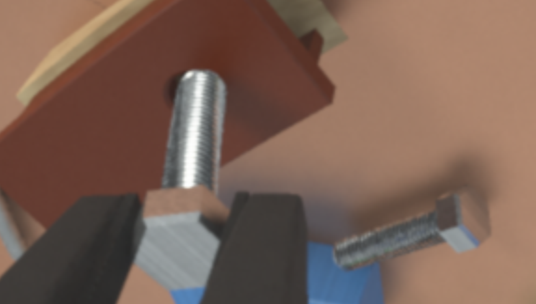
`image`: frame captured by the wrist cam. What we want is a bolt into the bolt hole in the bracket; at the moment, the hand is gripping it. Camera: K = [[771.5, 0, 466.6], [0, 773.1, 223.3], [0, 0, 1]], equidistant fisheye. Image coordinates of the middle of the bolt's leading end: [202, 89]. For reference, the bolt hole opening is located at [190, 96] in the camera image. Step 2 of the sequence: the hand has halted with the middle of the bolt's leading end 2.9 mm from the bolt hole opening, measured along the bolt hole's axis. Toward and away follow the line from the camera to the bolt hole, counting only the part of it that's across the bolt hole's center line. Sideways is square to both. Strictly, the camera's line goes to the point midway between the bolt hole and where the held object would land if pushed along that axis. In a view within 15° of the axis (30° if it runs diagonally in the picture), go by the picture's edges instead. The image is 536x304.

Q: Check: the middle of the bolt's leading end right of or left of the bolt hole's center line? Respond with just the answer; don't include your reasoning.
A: right
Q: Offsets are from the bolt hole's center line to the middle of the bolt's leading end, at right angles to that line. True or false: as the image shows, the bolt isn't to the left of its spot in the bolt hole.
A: True
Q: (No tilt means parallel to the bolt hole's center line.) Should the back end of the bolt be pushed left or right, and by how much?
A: Left, 8°
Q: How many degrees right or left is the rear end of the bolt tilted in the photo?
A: 8° right.
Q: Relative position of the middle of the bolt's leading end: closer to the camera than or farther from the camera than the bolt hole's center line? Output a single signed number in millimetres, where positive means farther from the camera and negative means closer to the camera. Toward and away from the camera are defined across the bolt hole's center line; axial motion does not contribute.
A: -4
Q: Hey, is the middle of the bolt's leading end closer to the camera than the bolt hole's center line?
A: yes
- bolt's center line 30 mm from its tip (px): [187, 207]
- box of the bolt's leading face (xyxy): [179, 69, 225, 109]
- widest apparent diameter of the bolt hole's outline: 48 px
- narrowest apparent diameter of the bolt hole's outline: 40 px
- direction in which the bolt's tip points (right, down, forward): [-0.20, -0.66, 0.73]
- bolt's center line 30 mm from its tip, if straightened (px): [152, 209]
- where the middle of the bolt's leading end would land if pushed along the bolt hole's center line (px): [206, 80]
